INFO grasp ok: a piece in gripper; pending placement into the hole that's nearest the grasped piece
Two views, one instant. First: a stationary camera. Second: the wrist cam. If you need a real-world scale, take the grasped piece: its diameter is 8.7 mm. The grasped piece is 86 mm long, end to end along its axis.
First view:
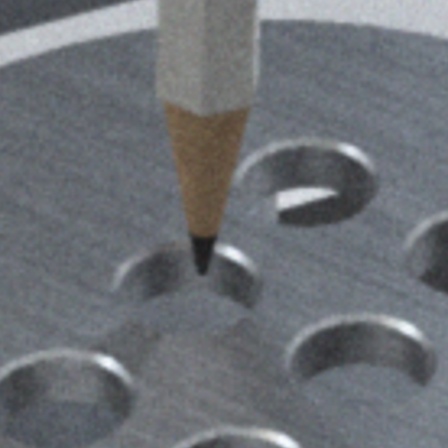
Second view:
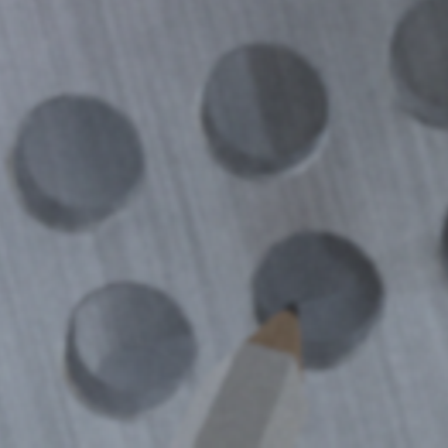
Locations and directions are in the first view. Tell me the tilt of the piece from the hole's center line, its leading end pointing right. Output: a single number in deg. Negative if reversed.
-3
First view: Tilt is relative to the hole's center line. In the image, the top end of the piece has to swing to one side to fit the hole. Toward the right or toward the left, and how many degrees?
Toward the left, 3°
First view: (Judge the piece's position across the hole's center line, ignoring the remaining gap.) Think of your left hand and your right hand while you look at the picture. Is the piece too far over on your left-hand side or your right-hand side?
It's too far over on the right-hand side.
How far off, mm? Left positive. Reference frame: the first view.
-1.3 mm
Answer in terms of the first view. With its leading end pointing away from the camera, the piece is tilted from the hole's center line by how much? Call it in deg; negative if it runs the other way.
-1
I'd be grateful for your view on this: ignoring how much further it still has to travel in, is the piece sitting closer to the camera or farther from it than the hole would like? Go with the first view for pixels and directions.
farther
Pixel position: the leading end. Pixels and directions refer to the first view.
(202, 272)
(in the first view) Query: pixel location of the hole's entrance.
(187, 286)
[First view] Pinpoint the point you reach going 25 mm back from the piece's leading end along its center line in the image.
(209, 12)
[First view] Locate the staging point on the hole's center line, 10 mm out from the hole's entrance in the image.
(182, 187)
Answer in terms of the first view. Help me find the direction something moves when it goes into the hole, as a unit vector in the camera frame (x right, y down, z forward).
[-0.03, 0.71, 0.70]
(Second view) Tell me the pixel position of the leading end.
(293, 306)
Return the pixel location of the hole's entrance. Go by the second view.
(315, 300)
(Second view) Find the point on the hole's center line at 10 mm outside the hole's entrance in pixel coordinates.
(304, 348)
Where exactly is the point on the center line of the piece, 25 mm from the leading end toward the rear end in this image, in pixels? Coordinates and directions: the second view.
(240, 432)
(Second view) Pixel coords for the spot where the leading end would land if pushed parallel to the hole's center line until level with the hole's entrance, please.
(293, 305)
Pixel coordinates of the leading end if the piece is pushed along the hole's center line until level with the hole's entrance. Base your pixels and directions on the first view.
(202, 274)
